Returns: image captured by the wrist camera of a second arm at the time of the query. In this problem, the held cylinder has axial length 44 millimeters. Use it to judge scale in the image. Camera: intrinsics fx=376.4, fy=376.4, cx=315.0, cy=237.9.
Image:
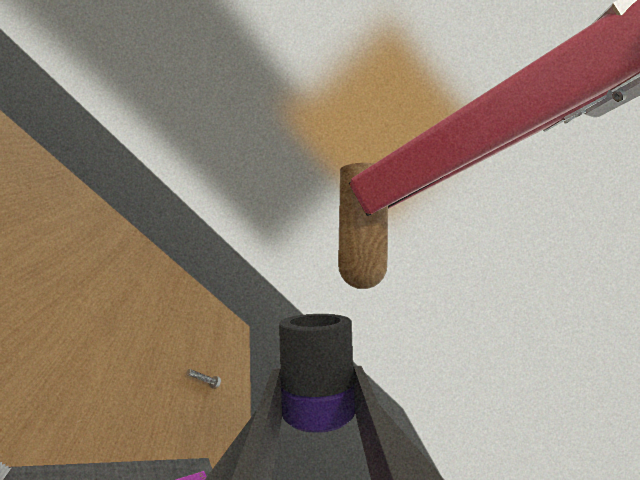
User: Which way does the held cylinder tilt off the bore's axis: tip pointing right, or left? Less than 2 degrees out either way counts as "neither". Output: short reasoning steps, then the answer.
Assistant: Tip at (362, 289)
30 mm back along its center line: (363, 206)
If it were straight, that would be at (359, 205)
The difference has a component of 4.8 px right
At about 2.77 px/mm, that's 4.8 / 2.77 = 1.7 mm
Its back end leans asin(1.7 / 30) = 3° that way, so its tip points left
Answer: left

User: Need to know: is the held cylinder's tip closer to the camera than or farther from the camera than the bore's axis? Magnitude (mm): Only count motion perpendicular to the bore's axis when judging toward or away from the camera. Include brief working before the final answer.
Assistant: Tip at (362, 289), bore at (315, 320)
Gap along the axis ≈ 11.3 mm
Pushed straight in, it lands at (363, 320)
Its miss has a component of 0.8 px closer to the camera
Scale that way ≈ 0.61 px/mm
Offset = 0.8 / 0.61 = 1.3 mm
Answer: closer, 1.3 mm

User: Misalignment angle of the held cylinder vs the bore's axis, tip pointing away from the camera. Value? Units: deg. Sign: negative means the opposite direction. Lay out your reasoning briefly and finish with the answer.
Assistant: If it were straight, the held cylinder would be seen about 82° from end-on
It's seen about 88° from end-on
Its back end leans 88 - 82 = 6° farther from the camera, so its tip points closer to the camera
Answer: -6

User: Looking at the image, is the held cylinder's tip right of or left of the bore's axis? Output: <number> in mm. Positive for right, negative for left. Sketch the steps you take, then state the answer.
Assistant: Tip at (362, 289), bore at (315, 320)
Gap along the axis ≈ 11.3 mm
Pushed straight in, it lands at (363, 320)
Its miss has a component of 48.0 px right
Scale that way ≈ 2.76 px/mm
Offset = 48.0 / 2.76 = 17.4 mm
Answer: 17.4
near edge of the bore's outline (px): (313, 326)
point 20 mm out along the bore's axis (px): (313, 266)
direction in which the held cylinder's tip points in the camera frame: [-0.03, 0.99, -0.10]
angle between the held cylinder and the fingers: 61 degrees
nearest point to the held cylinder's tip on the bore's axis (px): (314, 289)
